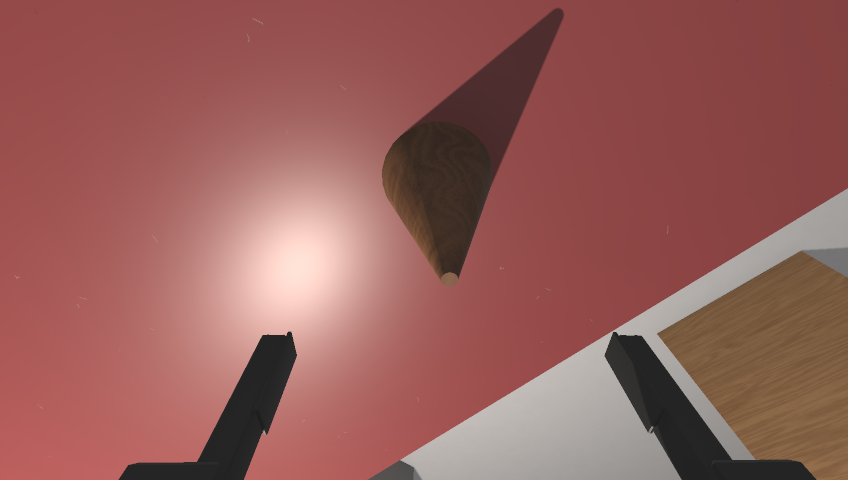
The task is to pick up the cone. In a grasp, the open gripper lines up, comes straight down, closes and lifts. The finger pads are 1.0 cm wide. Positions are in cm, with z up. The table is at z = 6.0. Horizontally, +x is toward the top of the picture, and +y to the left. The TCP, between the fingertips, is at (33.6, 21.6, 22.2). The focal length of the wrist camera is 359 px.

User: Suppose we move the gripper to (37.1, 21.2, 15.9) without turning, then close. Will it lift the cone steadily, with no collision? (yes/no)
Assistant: no
